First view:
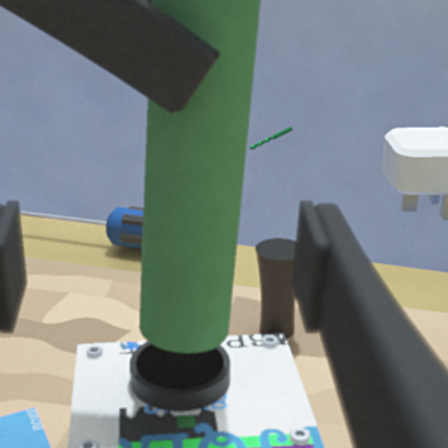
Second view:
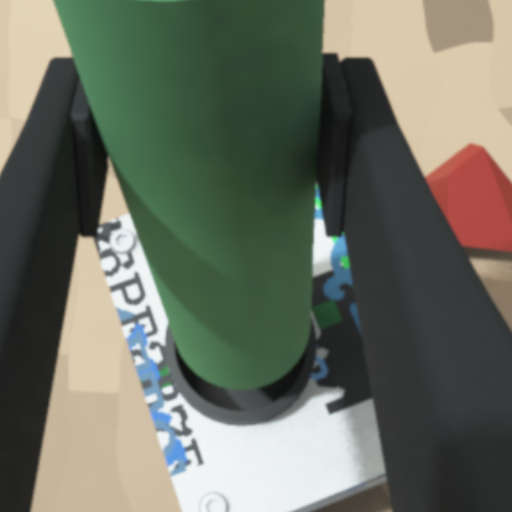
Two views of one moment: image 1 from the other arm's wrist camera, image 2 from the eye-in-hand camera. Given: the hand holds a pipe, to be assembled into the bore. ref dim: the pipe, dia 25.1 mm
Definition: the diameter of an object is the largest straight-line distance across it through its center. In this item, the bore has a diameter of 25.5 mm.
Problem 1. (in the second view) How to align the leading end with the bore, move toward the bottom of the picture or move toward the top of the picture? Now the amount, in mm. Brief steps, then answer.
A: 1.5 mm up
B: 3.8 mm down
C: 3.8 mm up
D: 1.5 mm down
Leading end at [241, 319], bore at [240, 342]
Gap along the axis ≈ 11.7 mm
Pushed straight in, it lands at [240, 334]
Its miss has a component of 8.1 px toward the top of the picture
Scale that way ≈ 5.24 px/mm
Offset = 8.1 / 5.24 = 1.5 mm
Answer: D
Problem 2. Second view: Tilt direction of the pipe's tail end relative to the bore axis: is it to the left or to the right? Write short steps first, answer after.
Leading end at [241, 319]
50 mm back along its center line: [224, 210]
If it were straight, that would be at [243, 234]
The difference has a component of 18.2 px to the left
At about 7.25 px/mm, that's 18.2 / 7.25 = 2.5 mm
Its tail end leans asin(2.5 / 50) = 3° that way, so its leading end points to the right
Answer: Left
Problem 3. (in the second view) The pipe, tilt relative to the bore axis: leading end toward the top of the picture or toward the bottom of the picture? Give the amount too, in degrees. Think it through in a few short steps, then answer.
Leading end at [241, 319]
50 mm back along its center line: [224, 210]
If it were straight, that would be at [243, 234]
The difference has a component of 24.7 px toward the top of the picture
At about 6.92 px/mm, that's 24.7 / 6.92 = 3.6 mm
Its tail end leans asin(3.6 / 50) = 4° that way, so its leading end points toward the bottom of the picture
Answer: Down, 4°
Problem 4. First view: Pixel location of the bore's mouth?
[179, 361]
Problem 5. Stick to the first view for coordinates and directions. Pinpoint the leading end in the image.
[183, 327]
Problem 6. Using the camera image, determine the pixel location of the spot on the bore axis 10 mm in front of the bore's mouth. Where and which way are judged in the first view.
[178, 332]
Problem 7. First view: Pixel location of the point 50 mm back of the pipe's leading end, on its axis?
[195, 156]
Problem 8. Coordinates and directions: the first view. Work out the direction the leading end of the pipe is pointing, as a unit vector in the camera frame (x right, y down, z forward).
[-0.04, 0.91, 0.40]
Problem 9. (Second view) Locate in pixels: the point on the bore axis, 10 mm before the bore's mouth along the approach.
[240, 330]
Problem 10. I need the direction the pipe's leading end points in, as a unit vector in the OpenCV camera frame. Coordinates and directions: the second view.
[0.07, 0.50, 0.86]
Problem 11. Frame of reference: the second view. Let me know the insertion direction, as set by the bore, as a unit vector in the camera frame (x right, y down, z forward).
[0.02, 0.43, 0.90]
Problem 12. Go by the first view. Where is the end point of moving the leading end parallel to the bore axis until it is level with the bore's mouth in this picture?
[184, 362]
